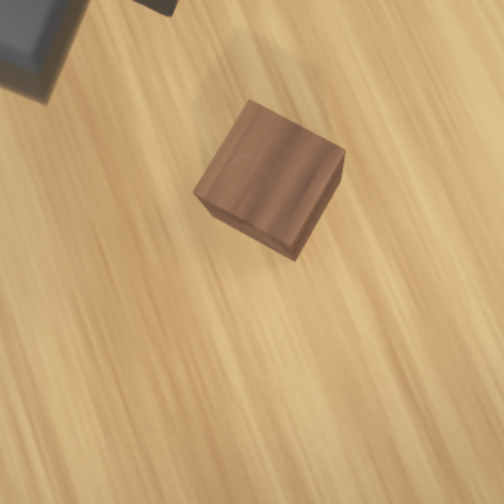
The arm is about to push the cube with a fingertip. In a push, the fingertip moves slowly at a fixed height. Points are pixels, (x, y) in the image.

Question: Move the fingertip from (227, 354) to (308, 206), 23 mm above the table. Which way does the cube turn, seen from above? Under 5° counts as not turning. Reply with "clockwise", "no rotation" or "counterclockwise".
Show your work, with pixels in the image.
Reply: In the image, it goes mostly up.
The center of mass is at (273, 185). Projected to the push's height, it's at (272, 181).
The push's line passes right of the center of mass.
Pushing up, right of the center of mass, turns it counterclockwise.
Answer: counterclockwise
